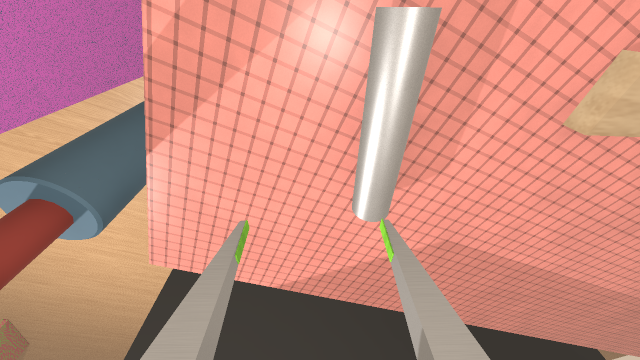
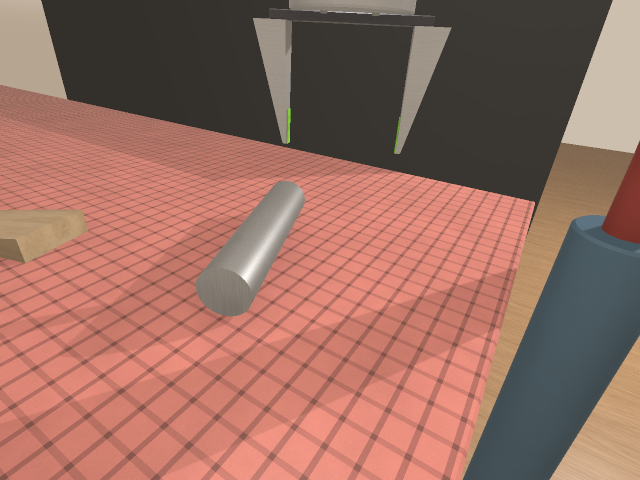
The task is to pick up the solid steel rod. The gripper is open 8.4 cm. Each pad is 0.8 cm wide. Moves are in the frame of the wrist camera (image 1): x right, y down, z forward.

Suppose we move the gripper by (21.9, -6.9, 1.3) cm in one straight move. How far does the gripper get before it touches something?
All the way

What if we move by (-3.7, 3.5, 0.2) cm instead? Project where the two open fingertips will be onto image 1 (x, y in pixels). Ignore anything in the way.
(192, 277) and (322, 275)

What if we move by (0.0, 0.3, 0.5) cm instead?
(251, 226) and (378, 225)

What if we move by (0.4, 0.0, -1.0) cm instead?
(250, 226) and (391, 225)

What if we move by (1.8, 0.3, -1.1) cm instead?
(273, 233) and (416, 231)

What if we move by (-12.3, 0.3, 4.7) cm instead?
(119, 216) and (220, 215)

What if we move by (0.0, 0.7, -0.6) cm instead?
(245, 237) and (383, 236)

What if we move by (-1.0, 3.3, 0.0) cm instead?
(233, 275) and (365, 273)

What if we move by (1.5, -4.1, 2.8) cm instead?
(280, 162) and (390, 162)
